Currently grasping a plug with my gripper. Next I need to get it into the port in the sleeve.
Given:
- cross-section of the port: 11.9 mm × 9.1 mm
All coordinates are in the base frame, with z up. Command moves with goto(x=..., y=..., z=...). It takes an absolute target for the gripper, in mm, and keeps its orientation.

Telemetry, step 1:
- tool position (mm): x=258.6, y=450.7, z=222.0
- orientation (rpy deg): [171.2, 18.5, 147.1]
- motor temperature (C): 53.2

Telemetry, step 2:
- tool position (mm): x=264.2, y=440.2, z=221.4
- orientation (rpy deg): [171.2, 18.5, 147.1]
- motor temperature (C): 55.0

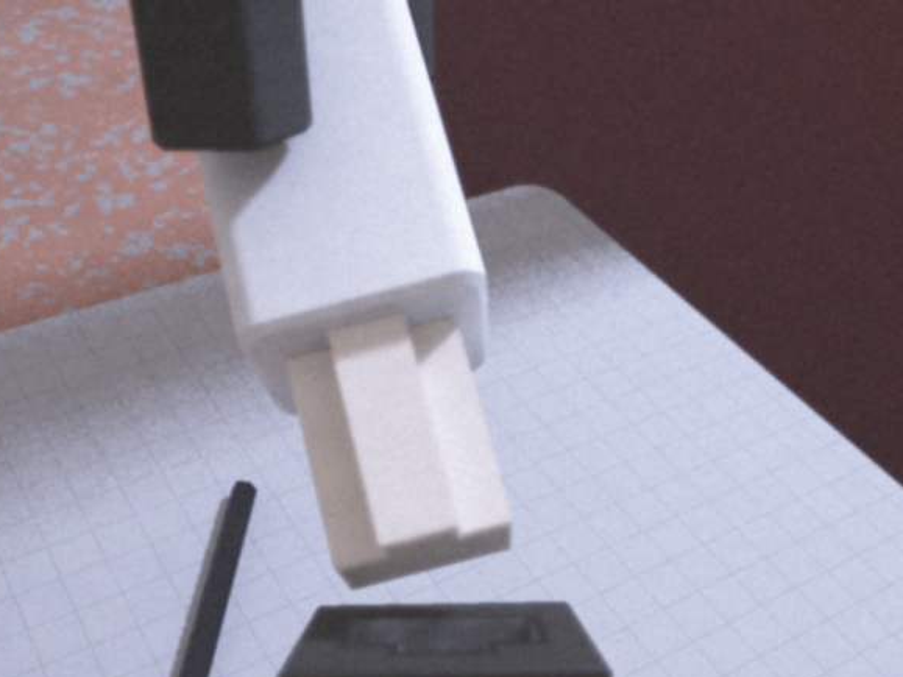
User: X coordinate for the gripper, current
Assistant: 264.2
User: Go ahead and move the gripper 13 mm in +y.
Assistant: goto(x=264.2, y=453.2, z=221.4)
